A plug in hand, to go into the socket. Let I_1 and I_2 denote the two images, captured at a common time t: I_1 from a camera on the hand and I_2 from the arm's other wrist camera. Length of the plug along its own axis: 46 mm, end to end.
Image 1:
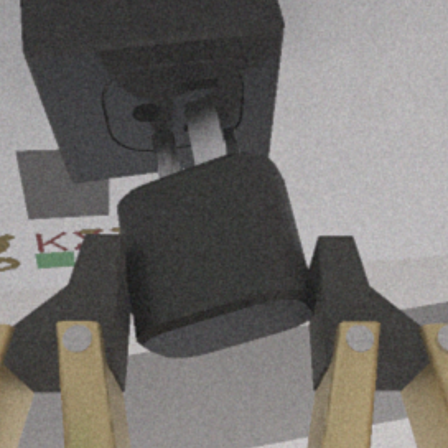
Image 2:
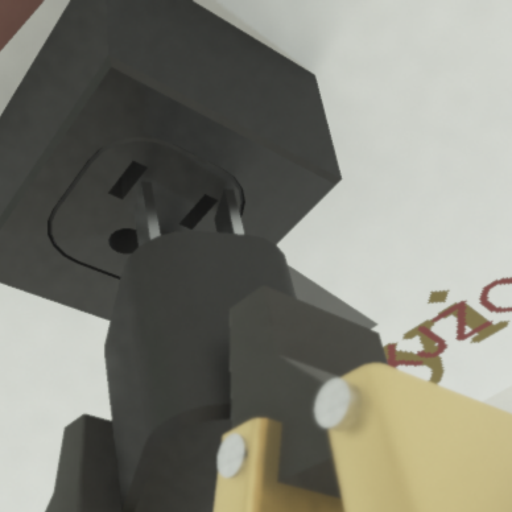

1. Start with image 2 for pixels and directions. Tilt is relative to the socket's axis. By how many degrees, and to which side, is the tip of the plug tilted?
3° to the left

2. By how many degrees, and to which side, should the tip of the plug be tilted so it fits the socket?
3° to the right

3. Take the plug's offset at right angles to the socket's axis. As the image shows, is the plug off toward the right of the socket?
Yes

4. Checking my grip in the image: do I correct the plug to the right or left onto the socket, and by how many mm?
Left, 4.6 mm

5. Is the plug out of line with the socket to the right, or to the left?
right

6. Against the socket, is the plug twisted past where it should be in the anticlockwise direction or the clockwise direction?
anticlockwise
